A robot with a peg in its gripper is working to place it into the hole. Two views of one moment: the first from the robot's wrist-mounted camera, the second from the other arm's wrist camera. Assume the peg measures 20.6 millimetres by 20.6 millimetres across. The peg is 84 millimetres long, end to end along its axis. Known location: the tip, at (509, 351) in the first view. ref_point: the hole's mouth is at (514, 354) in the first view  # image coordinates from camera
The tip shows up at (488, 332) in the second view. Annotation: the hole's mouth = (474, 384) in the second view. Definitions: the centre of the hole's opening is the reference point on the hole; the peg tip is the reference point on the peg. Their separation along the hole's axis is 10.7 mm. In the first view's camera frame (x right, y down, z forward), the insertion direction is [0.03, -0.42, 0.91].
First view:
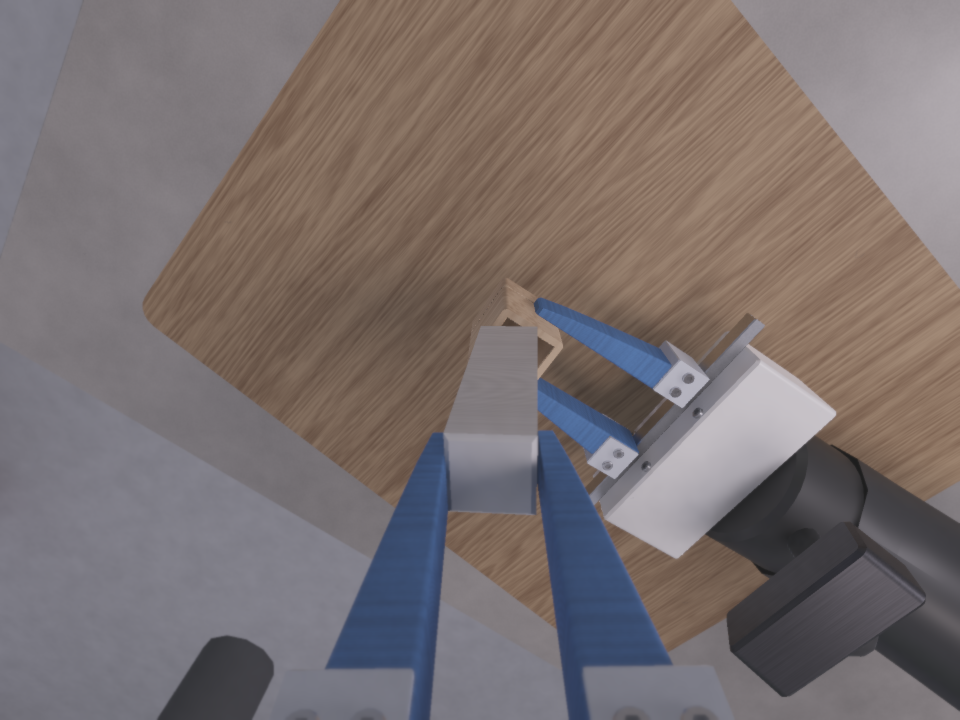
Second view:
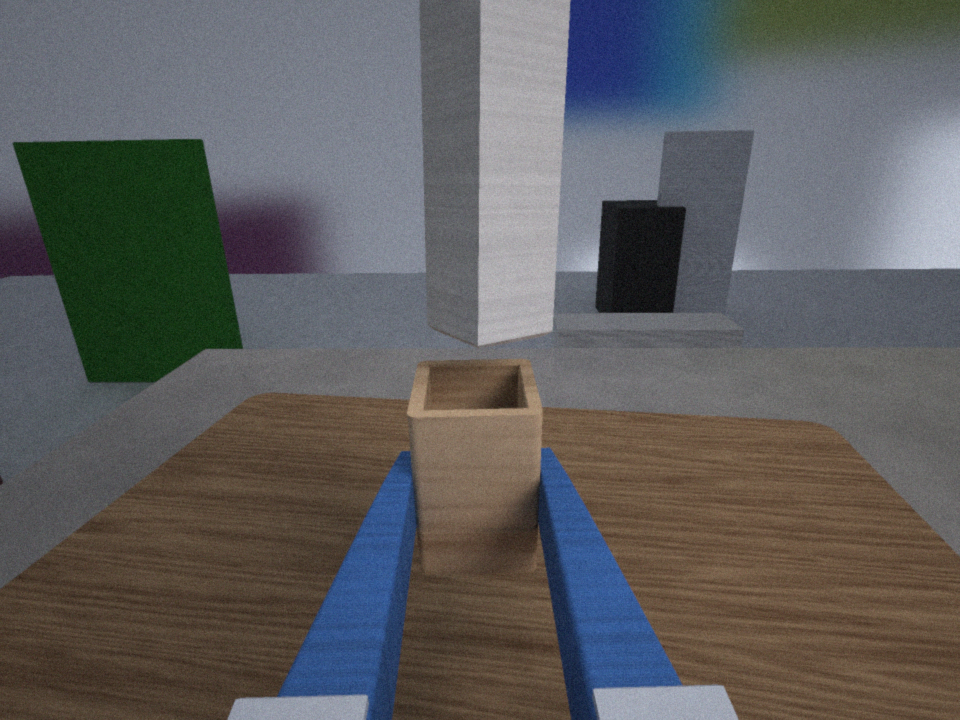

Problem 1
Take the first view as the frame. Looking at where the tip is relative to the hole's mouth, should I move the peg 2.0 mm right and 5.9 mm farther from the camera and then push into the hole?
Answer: No. Tilt the peg's back end 4° right and 5° farther from the camera, pivoting on its tip. Roll it 35° clockwise, as seen from its back end. Then make that move, and guide it straight in.
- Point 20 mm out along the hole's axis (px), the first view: (516, 377)
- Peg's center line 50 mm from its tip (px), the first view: (500, 411)
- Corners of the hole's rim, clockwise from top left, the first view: (507, 318), (553, 347), (521, 388), (476, 361)
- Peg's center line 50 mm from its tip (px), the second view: (491, 91)
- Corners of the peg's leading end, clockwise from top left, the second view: (434, 329), (496, 319), (544, 335), (479, 349)
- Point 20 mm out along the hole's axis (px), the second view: (472, 301)
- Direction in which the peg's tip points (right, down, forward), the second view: [-0.01, 0.95, 0.32]
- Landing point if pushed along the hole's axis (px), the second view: (488, 374)
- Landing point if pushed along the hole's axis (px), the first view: (508, 340)
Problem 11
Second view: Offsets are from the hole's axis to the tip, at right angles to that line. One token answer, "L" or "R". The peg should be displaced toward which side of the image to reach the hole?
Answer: L
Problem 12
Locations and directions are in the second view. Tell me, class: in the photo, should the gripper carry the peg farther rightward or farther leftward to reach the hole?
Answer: It should carry it farther leftward.
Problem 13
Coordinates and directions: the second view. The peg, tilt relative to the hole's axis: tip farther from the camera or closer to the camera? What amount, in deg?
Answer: Closer, 6°
